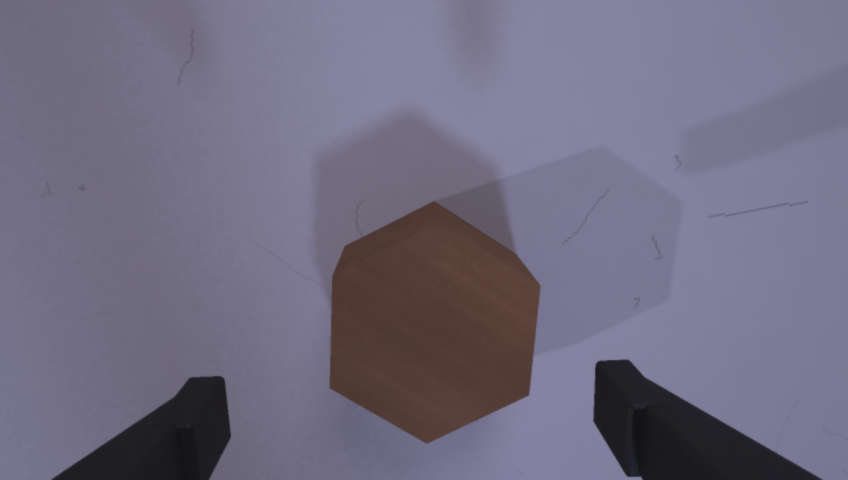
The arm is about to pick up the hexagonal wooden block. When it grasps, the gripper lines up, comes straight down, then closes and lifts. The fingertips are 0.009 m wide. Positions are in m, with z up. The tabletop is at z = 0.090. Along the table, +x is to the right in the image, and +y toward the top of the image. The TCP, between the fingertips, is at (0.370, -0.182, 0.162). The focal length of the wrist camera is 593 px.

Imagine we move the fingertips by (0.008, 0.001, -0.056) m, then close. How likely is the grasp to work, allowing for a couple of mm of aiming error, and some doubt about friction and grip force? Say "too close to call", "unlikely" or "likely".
likely

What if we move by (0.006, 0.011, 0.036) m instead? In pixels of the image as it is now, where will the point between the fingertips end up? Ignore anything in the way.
(473, 467)

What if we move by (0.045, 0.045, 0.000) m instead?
(708, 119)

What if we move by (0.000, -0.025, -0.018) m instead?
(411, 472)

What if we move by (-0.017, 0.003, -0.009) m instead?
(318, 359)

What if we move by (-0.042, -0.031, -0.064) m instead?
(257, 392)

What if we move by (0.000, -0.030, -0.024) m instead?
(412, 472)
